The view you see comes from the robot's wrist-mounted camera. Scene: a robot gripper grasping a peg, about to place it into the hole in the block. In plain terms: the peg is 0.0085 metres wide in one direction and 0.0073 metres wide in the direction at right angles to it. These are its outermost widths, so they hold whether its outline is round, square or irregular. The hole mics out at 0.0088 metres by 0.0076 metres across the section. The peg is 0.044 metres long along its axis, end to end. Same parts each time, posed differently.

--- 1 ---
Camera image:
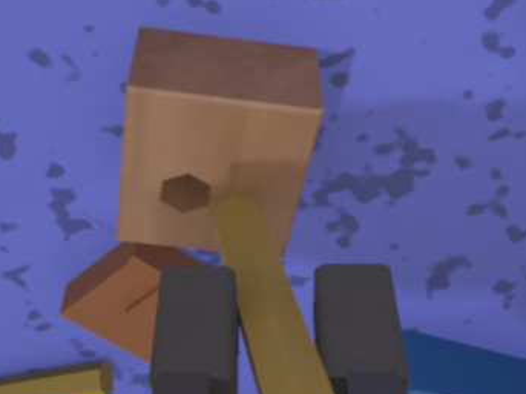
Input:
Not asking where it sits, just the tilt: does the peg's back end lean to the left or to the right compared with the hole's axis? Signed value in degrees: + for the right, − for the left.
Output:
9
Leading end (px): (235, 216)
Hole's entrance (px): (185, 194)

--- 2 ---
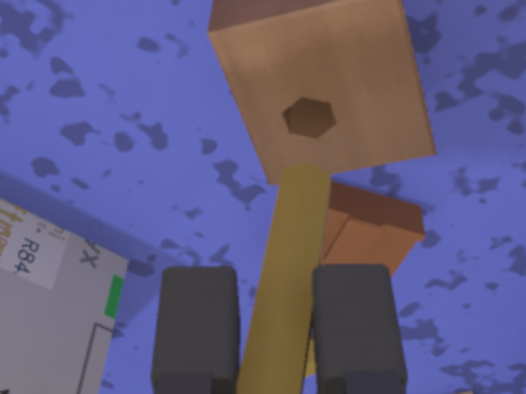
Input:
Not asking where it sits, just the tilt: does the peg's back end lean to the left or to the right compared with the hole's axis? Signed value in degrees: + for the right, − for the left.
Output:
-8
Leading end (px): (306, 181)
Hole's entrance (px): (309, 119)

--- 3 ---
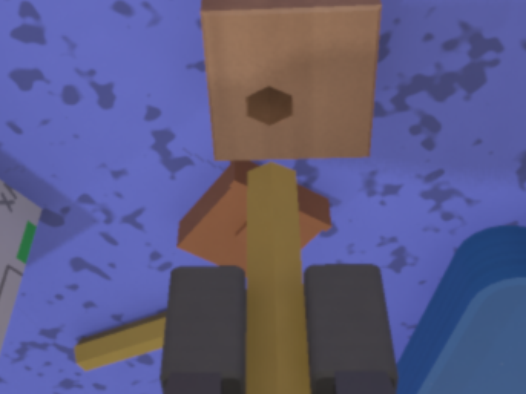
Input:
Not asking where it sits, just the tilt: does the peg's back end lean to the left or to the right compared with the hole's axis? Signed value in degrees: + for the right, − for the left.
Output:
0
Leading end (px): (271, 181)
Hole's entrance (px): (269, 107)

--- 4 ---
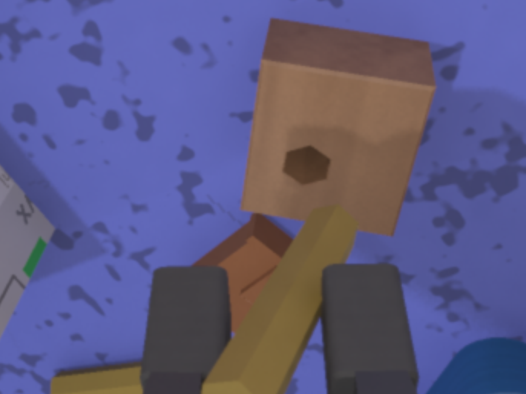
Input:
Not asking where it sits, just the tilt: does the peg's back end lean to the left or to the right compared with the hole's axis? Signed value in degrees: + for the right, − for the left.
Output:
-13
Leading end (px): (333, 227)
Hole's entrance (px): (306, 166)

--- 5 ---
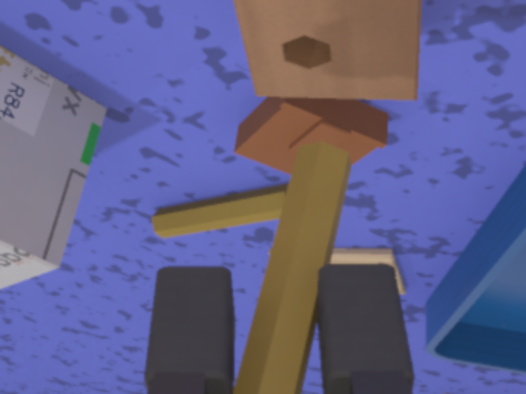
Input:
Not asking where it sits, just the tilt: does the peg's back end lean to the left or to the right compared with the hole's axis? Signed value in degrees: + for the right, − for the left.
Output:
-7
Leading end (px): (325, 156)
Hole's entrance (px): (306, 53)

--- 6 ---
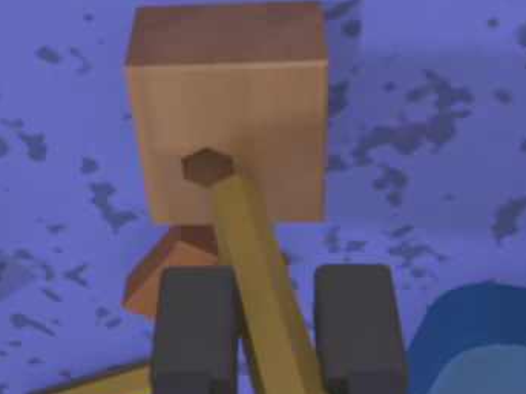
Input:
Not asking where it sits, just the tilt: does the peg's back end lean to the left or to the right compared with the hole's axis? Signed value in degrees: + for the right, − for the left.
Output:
11
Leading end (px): (233, 195)
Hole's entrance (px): (208, 169)

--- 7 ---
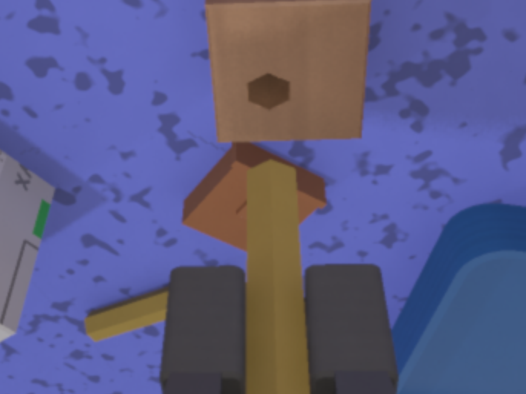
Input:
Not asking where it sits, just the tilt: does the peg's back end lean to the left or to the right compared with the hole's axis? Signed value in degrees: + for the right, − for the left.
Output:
0
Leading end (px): (271, 179)
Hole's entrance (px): (268, 92)

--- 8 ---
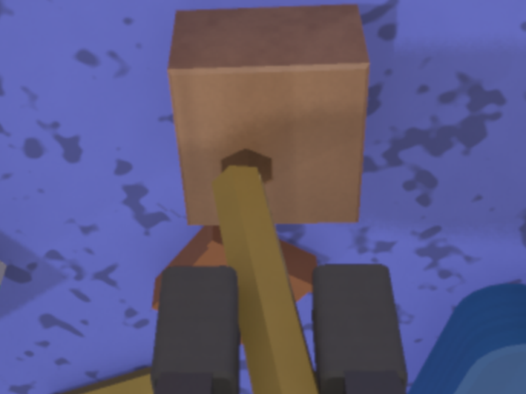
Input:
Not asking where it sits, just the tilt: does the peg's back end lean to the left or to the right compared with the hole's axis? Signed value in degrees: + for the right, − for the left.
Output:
10
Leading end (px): (237, 184)
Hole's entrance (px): (246, 170)
